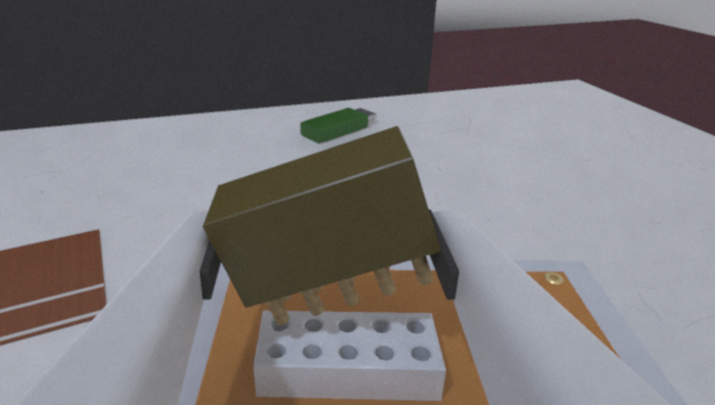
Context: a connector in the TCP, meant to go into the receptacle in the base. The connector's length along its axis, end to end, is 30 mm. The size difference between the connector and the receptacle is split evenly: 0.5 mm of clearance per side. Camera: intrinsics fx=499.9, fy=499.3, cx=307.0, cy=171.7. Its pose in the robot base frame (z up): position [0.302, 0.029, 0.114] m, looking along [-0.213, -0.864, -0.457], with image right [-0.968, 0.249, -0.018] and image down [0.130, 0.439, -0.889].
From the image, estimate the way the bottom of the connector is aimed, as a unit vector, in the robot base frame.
[-0.31, 0.12, -0.94]
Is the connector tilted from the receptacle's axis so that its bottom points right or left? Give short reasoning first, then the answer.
Bottom at (351, 288)
30 mm back along its center line: (304, 173)
If it were straight, that would be at (354, 167)
The difference has a component of 50.2 px left
At about 5.11 px/mm, that's 50.2 / 5.11 = 9.8 mm
Its top leans asin(9.8 / 30) = 19° that way, so its bottom points right
Answer: right
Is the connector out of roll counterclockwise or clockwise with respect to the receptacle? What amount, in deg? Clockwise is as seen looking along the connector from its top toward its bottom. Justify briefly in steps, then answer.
Across its bottom, its midline runs from (277, 309) to (428, 266)
Matched to the receptacle, that would run from (278, 307) to (429, 268)
So it's rolled about 2° counterclockwise
Answer: 2° counterclockwise
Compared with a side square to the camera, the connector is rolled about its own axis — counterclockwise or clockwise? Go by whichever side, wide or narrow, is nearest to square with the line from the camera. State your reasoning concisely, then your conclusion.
Across its bottom, its midline runs from (277, 309) to (428, 266)
Square to the camera, that would run from (278, 318) to (424, 258)
So it's rolled about 10° clockwise
Answer: clockwise
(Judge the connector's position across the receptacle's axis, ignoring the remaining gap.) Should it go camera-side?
Yes.
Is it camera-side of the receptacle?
No.
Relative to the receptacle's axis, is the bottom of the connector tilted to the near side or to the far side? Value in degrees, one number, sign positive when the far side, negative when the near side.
0
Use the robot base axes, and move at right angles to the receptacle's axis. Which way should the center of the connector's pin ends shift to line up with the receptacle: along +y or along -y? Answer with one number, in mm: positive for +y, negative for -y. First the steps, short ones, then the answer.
Move right ≈ -0.6 mm, along [-0.94, 0.34, 0.00]
Move to the far side ≈ -2.1 mm, along [-0.34, -0.94, 0.00]
y: -0.6 × 0.34 + -2.1 × -0.94 = 1.8 mm
Answer: +1.8
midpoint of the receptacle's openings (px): (347, 337)
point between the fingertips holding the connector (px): (325, 221)
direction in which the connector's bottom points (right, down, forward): [0.34, 0.85, 0.40]
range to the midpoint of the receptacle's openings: 12.1 cm
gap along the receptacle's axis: 12.4 mm
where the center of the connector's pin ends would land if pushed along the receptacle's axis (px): (350, 330)
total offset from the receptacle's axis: 2.2 mm
